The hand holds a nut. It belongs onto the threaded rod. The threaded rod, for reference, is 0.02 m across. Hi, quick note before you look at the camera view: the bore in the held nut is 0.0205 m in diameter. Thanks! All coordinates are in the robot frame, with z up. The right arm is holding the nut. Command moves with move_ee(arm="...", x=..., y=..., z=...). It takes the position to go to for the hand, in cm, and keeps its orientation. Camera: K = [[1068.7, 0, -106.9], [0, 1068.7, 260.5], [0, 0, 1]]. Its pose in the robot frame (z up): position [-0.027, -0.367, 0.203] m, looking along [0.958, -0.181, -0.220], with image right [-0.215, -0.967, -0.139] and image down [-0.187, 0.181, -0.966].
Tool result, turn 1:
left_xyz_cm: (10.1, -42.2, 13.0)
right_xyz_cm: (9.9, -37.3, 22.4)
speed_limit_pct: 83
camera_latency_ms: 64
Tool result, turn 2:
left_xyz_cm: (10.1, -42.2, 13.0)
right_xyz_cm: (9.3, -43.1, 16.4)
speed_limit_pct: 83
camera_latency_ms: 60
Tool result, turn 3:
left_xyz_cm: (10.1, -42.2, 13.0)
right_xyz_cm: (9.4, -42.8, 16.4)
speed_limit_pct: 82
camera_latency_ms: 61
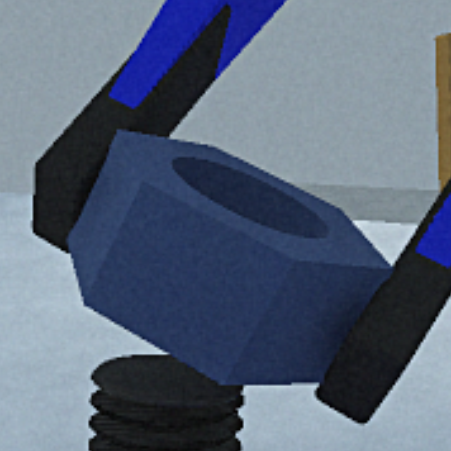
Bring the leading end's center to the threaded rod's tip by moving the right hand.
move_ee(arm="right", x=9.4, y=-42.5, z=15.6)
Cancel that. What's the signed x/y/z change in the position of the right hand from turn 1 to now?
(-0.5, -5.5, -6.0)
